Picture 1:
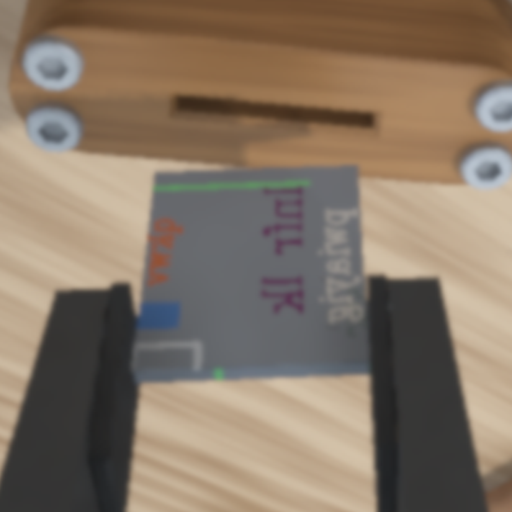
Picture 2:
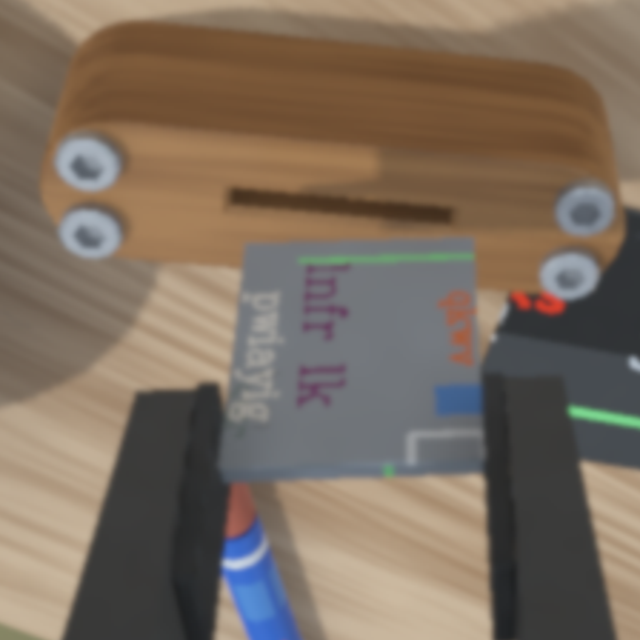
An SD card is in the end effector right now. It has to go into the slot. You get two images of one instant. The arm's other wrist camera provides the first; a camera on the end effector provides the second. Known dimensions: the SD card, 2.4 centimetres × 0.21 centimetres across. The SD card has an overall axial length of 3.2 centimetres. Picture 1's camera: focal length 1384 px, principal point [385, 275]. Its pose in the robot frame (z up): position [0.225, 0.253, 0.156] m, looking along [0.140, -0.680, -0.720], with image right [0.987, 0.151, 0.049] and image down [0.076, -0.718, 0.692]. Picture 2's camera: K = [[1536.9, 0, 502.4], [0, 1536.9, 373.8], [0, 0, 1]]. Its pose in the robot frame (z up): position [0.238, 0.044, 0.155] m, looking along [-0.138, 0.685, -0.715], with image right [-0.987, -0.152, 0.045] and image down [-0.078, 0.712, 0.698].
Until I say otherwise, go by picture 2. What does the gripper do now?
Turn the SD card 9° clockwise, as seen from its tail end. Move the SD card 2.1 mm left and 2.1 mm farther from the camera. Then slide it straight in.

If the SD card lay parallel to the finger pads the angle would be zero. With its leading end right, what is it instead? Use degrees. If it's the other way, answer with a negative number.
0

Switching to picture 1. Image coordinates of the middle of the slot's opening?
[276, 115]

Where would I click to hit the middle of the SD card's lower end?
[257, 173]

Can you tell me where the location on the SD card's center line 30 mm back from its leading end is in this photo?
[252, 359]

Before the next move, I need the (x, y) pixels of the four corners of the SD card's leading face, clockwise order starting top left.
[154, 170], [358, 163], [358, 177], [156, 184]

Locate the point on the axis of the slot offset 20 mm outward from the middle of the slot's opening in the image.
[275, 224]

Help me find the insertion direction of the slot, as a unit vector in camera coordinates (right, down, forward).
[-0.05, -0.69, 0.72]

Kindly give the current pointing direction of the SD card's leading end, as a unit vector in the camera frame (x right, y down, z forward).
[-0.05, -0.69, 0.72]

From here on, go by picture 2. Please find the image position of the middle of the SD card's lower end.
[360, 246]

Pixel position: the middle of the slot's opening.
[341, 210]

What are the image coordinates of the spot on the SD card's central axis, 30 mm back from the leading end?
[352, 456]

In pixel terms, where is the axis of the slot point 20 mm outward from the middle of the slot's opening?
[336, 333]

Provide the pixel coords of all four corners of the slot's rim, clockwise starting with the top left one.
[230, 190], [453, 211], [450, 229], [229, 209]

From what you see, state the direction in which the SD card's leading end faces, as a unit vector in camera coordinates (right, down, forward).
[-0.04, -0.70, 0.71]

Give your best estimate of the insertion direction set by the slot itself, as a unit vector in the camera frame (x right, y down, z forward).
[-0.05, -0.70, 0.72]

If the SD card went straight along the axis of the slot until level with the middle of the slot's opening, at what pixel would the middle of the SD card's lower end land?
[362, 196]

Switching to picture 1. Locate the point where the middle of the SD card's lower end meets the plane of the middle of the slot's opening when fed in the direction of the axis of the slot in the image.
[258, 128]

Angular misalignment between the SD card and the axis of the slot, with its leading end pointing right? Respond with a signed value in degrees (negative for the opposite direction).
0
